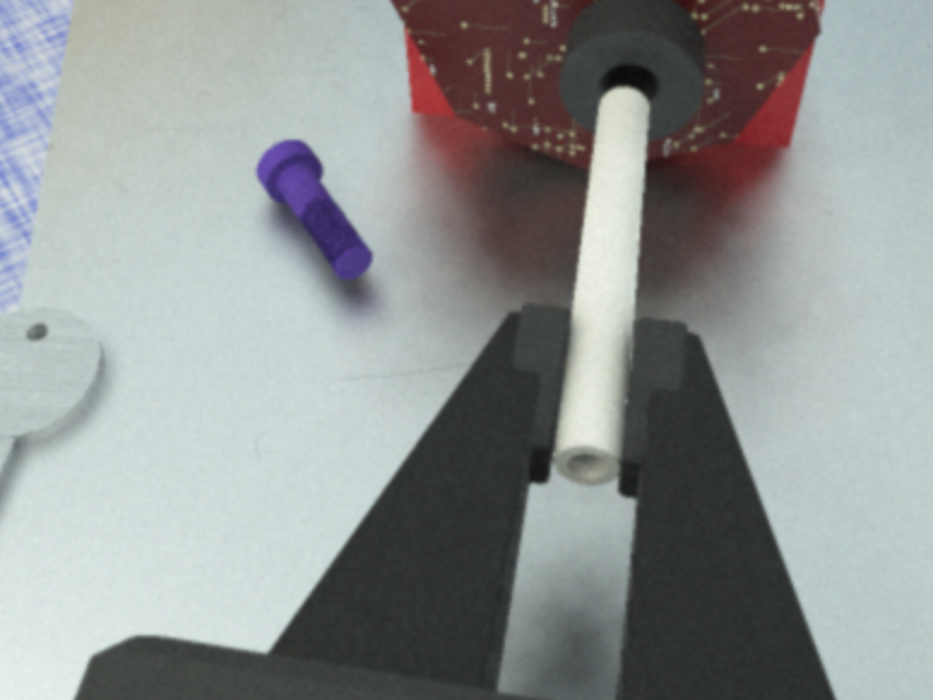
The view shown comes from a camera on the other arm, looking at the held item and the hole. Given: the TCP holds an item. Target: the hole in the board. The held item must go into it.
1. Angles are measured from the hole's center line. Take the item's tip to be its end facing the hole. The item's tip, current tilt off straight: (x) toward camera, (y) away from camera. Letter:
y
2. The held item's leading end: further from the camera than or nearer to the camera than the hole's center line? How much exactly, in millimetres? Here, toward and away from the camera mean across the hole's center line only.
nearer, 1 mm
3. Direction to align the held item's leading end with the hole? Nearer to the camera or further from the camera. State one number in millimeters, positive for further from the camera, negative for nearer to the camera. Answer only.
1
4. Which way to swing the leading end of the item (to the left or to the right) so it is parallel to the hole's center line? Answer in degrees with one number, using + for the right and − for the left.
1
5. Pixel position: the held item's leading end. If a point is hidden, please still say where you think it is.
(624, 108)
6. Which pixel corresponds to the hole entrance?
(629, 89)
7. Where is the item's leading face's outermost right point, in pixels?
(648, 110)
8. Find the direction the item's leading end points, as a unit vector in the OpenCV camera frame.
[0.17, -0.67, 0.72]
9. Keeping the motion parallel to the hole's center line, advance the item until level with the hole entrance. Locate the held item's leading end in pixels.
(627, 85)
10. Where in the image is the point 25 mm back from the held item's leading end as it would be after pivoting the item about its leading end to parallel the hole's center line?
(610, 212)
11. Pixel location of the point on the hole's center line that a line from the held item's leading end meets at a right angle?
(626, 111)
